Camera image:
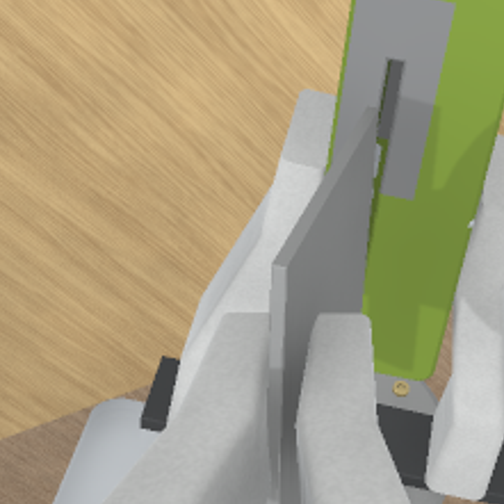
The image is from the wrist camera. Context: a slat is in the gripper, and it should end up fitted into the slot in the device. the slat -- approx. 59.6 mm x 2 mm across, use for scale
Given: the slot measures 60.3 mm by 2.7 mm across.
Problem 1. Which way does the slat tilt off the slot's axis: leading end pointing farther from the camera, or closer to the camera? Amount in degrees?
2.2° farther
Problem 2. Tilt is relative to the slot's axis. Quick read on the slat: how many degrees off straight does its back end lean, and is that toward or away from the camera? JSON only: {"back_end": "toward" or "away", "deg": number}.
{"back_end": "toward", "deg": 2.2}
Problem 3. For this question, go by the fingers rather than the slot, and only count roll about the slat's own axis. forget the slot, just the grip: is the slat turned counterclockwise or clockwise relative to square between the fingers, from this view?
clockwise
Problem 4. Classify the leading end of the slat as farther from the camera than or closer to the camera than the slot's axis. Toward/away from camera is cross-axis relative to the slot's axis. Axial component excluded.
farther
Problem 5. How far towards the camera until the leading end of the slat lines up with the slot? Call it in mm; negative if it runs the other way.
5.2
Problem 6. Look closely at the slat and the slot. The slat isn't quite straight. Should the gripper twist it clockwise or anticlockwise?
clockwise
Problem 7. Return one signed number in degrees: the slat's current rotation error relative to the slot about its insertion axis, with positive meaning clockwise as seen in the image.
-5.1
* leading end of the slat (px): (361, 256)
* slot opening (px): (368, 208)
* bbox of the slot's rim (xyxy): [340, 60, 403, 330]
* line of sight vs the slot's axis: 33.7°
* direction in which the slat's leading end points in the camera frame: [0.21, -0.54, 0.82]
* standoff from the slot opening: 8.0 mm
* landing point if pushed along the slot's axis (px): (366, 231)
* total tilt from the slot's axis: 7.7°
